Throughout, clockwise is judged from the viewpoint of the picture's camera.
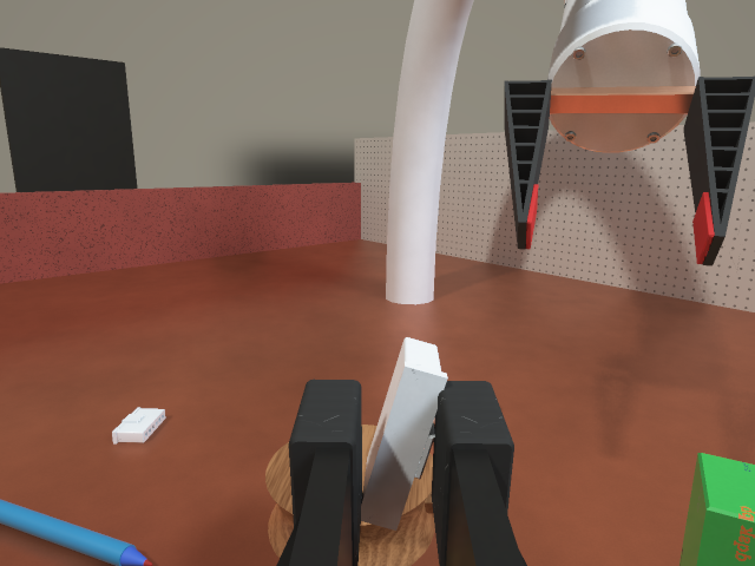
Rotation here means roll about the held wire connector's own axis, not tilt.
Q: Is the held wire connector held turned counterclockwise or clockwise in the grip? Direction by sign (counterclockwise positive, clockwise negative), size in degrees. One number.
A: -15
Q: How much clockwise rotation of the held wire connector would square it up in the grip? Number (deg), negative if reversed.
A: -15
